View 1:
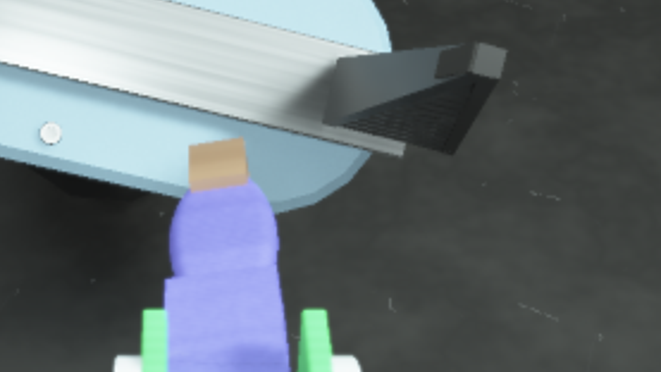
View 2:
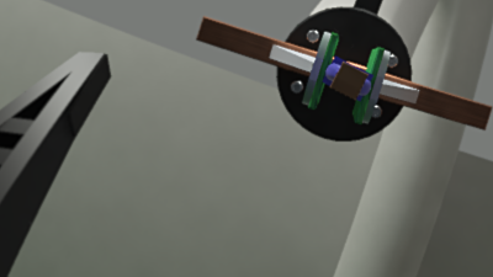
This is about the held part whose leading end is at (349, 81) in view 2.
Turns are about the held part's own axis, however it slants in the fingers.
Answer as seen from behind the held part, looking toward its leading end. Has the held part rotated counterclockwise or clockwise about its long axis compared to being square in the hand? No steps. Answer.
counterclockwise

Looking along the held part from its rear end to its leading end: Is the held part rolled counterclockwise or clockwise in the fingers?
counterclockwise

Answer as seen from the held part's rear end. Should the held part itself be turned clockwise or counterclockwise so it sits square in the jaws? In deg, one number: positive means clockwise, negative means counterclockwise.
10
